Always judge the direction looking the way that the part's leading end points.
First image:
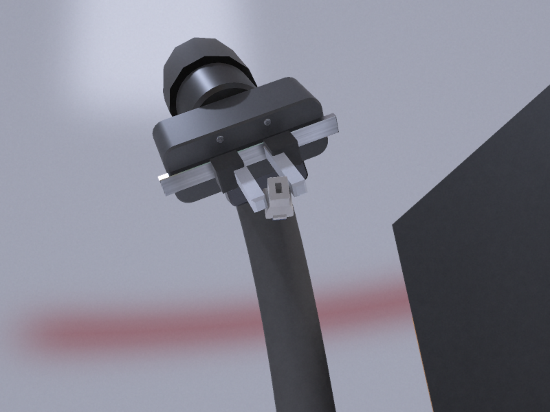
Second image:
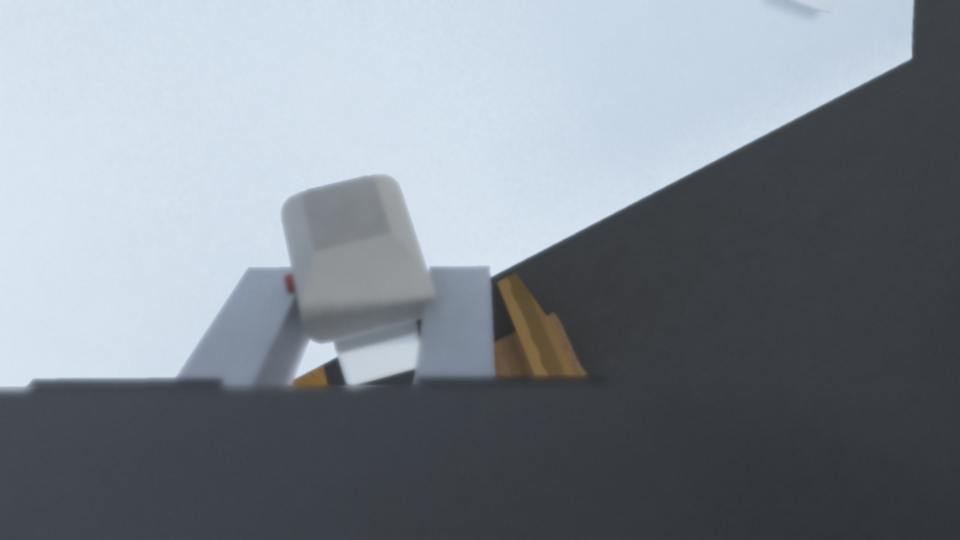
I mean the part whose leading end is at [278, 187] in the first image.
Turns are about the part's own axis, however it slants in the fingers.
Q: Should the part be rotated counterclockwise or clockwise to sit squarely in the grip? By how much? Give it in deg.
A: clockwise, 17°

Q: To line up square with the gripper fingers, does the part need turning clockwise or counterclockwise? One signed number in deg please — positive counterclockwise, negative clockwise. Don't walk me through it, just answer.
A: -17
